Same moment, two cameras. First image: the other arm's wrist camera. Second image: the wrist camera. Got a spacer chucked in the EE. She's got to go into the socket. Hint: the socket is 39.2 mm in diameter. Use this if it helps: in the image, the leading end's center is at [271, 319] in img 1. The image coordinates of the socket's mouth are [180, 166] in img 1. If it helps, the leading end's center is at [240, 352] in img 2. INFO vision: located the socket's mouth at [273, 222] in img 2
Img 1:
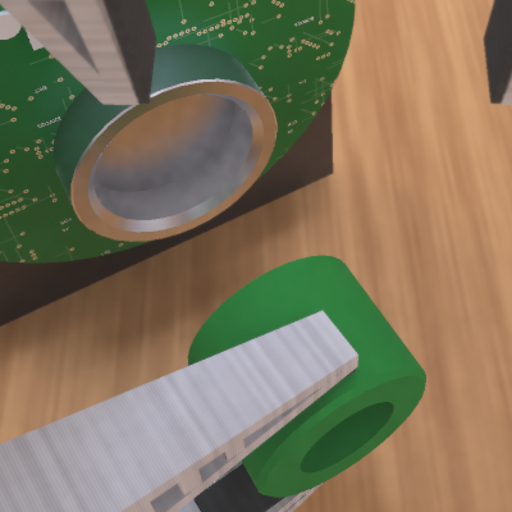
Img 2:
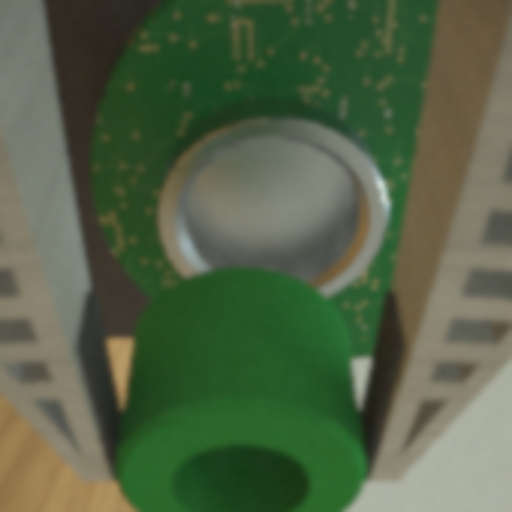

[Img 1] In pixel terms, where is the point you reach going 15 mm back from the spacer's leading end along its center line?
[308, 376]
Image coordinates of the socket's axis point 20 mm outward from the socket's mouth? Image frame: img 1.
[216, 229]
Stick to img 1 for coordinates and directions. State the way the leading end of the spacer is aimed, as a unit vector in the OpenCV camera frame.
[-0.53, -0.66, 0.54]
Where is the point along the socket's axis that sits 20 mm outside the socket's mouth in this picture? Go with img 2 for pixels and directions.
[279, 274]
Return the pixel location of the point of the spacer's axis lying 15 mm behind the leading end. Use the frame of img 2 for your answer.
[240, 415]
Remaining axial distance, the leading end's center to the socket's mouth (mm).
41.1 mm
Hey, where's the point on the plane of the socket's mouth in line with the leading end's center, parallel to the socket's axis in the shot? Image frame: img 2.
[236, 230]
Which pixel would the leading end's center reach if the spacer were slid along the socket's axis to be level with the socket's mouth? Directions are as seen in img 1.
[192, 184]
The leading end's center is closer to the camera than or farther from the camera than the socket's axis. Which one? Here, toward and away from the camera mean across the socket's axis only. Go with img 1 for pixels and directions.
farther
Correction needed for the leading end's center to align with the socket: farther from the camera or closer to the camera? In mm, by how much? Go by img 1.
8.4 mm closer
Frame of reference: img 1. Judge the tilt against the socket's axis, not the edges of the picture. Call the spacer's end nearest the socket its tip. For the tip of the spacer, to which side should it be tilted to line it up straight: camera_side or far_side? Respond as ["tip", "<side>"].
["tip", "far_side"]
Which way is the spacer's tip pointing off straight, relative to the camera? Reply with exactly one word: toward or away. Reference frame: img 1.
toward
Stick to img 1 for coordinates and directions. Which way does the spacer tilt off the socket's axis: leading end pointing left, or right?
left
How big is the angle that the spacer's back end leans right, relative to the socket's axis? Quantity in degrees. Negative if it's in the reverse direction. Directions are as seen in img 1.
2.4
